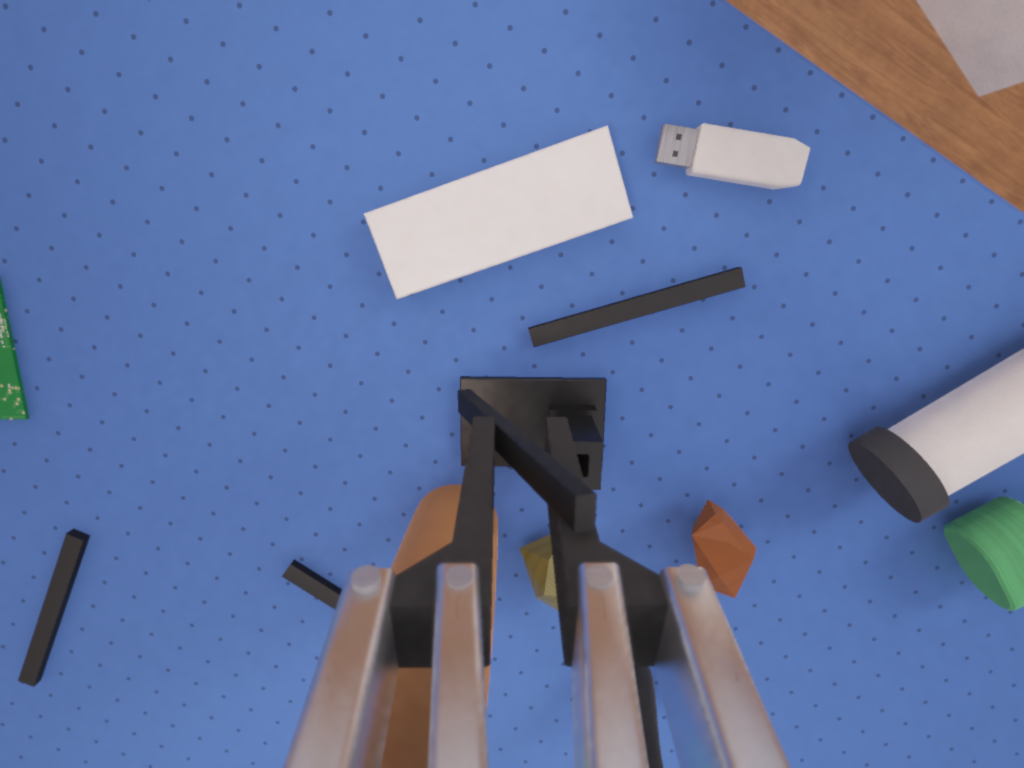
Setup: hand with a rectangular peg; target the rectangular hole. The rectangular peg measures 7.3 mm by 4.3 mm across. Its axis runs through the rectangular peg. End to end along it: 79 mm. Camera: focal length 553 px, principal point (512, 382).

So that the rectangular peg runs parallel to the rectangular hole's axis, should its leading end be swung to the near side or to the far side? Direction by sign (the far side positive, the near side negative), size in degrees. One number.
1
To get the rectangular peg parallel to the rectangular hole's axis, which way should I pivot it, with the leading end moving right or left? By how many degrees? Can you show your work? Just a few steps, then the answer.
Leading end at (464, 400)
50 mm back along its center line: (525, 457)
If it were straight, that would be at (443, 461)
The difference has a component of 81.1 px right
At about 4.47 px/mm, that's 81.1 / 4.47 = 18.1 mm
Its rear end leans asin(18.1 / 50) = 21° that way, so its leading end points left
Answer: Right, 21°
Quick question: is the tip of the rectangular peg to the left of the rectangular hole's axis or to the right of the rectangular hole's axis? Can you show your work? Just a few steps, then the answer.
Leading end at (464, 400), rectangular hole at (580, 466)
Gap along the axis ≈ 0.9 mm
Pushed straight in, it lands at (464, 400)
Its miss has a component of 114.2 px left
Scale that way ≈ 3.18 px/mm
Offset = 114.2 / 3.18 = 35.9 mm
Answer: Left
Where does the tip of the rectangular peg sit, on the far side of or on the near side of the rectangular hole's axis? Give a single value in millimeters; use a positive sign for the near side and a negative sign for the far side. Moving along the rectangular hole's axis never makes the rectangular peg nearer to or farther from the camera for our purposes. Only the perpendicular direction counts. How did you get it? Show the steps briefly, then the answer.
Leading end at (464, 400), rectangular hole at (580, 466)
Gap along the axis ≈ 0.9 mm
Pushed straight in, it lands at (464, 400)
Its miss has a component of 69.2 px to the near side
Scale that way ≈ 3.02 px/mm
Offset = 69.2 / 3.02 = 22.9 mm
Answer: 22.9
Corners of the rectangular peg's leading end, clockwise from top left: (457, 389), (471, 388), (471, 411), (457, 412)
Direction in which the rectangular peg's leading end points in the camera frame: [-0.35, -0.23, 0.91]
